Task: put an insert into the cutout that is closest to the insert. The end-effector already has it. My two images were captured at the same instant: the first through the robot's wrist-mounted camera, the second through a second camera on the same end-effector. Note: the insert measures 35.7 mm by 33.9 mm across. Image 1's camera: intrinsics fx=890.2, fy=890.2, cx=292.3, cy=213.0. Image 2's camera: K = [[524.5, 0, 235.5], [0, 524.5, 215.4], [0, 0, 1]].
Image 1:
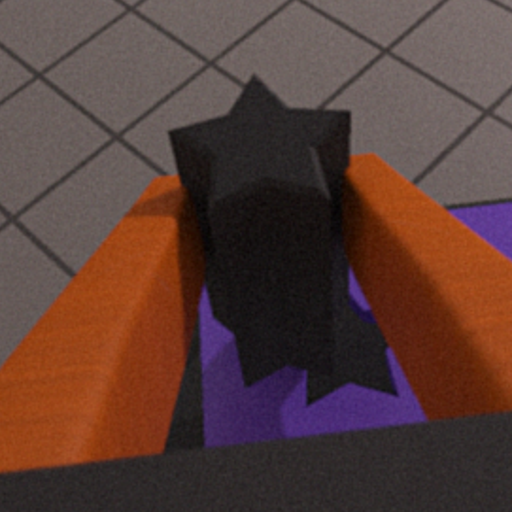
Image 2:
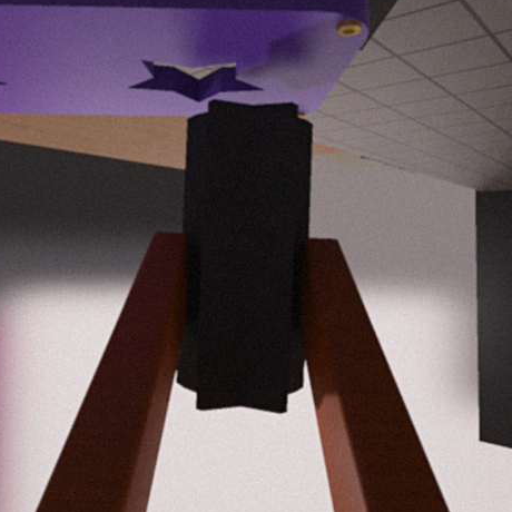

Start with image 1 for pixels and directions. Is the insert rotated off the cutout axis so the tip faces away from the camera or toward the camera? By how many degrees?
toward, 1.3°

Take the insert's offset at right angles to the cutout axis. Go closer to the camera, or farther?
Closer.

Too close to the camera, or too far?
Too far.
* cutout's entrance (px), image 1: [343, 343]
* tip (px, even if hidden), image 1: [283, 331]
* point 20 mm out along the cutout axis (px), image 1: [341, 307]
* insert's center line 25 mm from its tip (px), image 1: [277, 281]
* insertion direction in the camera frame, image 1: [0.07, 0.56, 0.82]
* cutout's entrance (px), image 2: [195, 82]
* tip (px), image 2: [251, 112]
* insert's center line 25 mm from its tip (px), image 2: [247, 204]
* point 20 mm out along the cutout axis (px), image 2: [194, 155]
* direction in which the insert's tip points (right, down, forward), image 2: [0.04, -1.00, 0.03]
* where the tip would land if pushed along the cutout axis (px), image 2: [251, 84]
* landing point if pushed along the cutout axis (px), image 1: [285, 344]

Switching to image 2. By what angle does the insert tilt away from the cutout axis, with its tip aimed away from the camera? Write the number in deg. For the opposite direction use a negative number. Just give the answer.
-1.3

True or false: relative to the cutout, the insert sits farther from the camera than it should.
True
